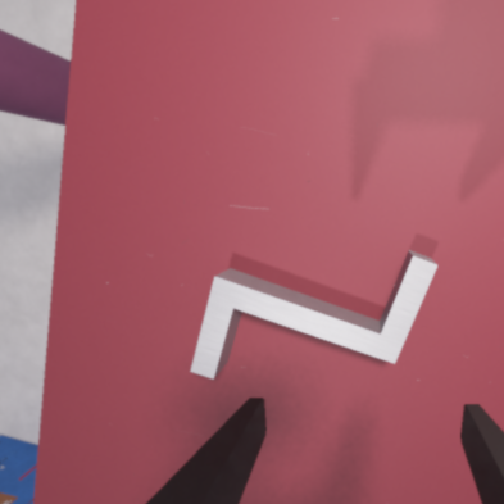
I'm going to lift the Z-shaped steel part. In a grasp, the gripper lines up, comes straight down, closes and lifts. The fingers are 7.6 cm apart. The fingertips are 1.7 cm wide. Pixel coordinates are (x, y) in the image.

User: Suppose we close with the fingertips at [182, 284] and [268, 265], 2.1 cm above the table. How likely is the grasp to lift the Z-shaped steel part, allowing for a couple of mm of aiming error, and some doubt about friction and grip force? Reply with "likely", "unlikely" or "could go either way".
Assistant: unlikely
